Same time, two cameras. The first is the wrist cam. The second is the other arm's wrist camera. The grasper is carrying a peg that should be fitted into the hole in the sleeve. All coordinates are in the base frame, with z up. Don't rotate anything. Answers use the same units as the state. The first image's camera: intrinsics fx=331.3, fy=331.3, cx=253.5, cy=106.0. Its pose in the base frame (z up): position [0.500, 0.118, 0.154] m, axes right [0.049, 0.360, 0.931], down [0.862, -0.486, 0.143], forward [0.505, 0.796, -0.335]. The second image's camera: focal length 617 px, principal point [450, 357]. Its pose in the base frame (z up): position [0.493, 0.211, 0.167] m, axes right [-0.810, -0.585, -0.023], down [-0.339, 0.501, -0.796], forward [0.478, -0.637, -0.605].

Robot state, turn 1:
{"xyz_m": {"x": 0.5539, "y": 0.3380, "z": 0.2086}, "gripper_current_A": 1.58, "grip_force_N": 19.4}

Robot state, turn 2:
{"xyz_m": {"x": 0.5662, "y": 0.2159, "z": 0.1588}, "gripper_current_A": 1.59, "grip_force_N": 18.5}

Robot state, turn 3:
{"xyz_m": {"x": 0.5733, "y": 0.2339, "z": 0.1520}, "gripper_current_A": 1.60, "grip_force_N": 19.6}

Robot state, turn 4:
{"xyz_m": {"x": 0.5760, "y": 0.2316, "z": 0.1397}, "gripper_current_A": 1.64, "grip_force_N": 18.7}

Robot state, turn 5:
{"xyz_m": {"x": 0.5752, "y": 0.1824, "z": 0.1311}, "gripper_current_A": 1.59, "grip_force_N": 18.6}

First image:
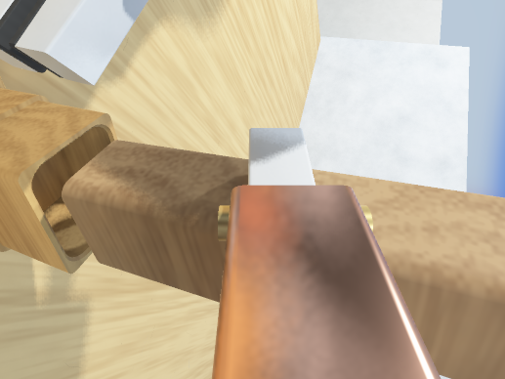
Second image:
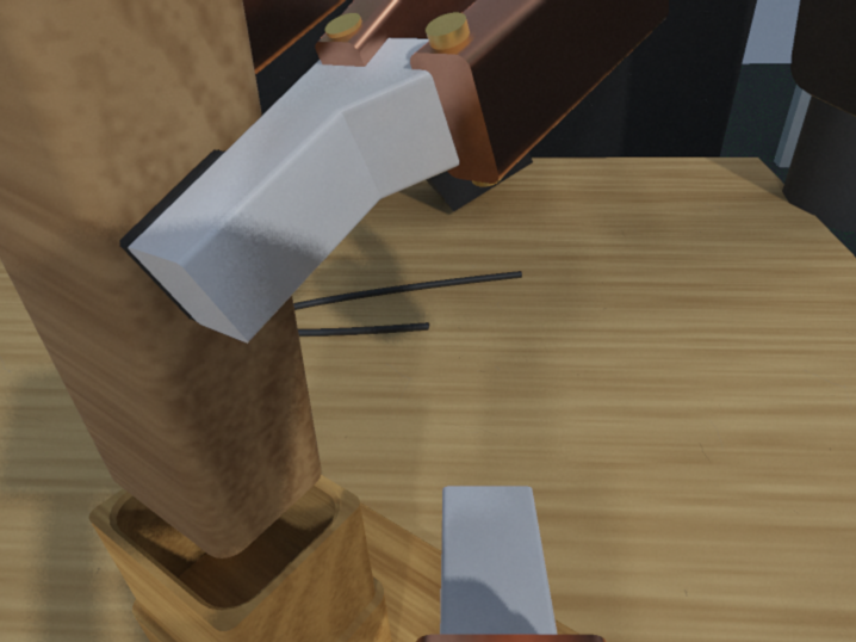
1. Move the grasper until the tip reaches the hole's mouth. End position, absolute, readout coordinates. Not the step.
{"x": 0.5753, "y": 0.1835, "z": 0.1209}
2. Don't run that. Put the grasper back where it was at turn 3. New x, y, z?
{"x": 0.5733, "y": 0.2339, "z": 0.1520}
